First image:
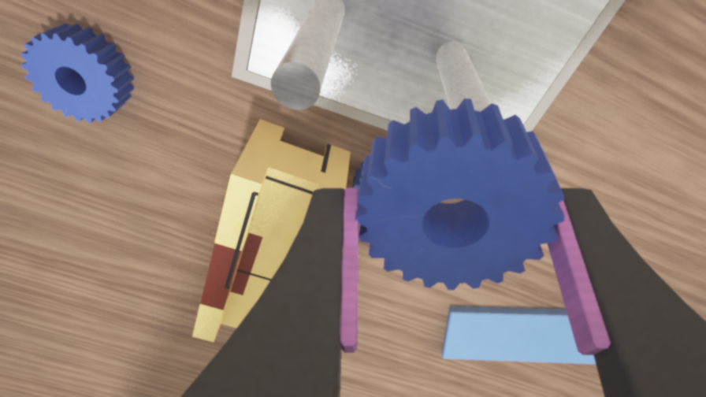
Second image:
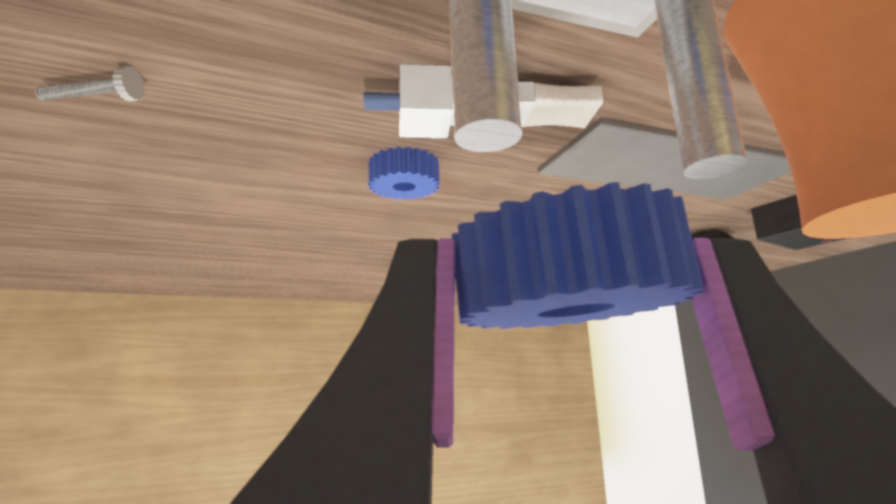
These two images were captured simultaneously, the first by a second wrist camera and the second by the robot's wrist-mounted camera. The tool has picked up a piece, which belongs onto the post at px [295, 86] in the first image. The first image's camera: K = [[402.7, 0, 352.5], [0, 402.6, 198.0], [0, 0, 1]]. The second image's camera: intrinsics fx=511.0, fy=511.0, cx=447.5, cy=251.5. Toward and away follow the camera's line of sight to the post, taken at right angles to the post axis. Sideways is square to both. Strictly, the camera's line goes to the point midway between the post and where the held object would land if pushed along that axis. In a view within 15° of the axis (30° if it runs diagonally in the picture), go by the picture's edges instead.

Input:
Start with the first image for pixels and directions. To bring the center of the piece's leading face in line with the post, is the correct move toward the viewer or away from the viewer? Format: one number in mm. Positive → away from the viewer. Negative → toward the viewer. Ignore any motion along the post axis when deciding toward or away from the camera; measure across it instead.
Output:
-10

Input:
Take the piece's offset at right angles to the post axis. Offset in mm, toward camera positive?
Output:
-10 mm

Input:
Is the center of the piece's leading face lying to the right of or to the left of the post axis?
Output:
right

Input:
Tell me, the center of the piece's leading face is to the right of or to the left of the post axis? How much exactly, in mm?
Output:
right, 28 mm
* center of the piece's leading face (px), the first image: (449, 181)
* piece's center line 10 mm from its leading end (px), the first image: (454, 219)
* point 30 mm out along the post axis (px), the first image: (252, 184)
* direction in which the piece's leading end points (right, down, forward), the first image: [0.12, -0.62, 0.78]
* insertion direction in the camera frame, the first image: [0.06, -0.62, 0.78]
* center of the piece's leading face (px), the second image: (562, 228)
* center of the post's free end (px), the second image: (714, 167)
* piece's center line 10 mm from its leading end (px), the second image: (574, 302)
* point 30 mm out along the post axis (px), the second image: (751, 359)
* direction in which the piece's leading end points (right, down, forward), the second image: [-0.09, -0.96, 0.27]
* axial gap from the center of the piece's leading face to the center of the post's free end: 13 mm
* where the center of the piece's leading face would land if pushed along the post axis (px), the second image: (554, 142)
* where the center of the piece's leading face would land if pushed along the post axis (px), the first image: (441, 142)
